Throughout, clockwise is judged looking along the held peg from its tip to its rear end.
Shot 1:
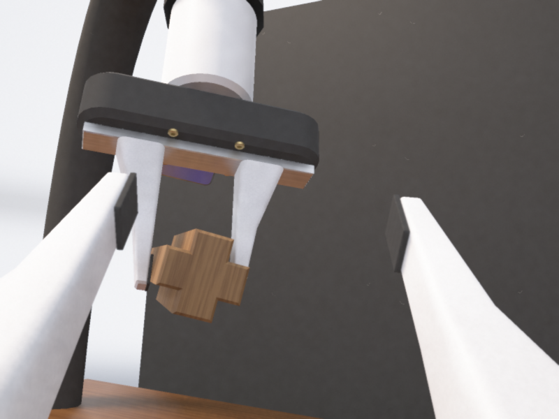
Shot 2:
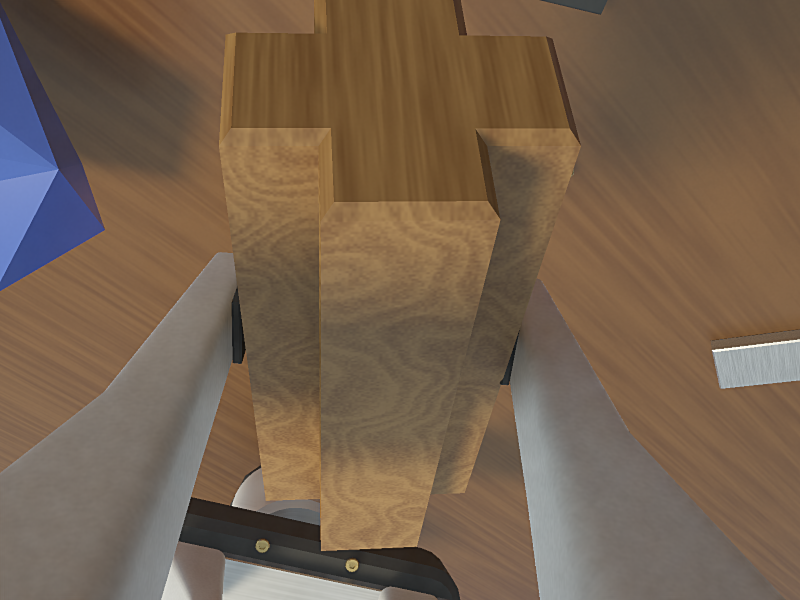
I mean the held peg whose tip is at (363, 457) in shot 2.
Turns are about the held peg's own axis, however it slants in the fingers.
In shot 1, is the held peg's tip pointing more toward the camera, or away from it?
Toward

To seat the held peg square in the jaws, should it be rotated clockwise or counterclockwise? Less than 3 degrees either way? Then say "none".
Counterclockwise

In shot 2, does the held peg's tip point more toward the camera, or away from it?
Away
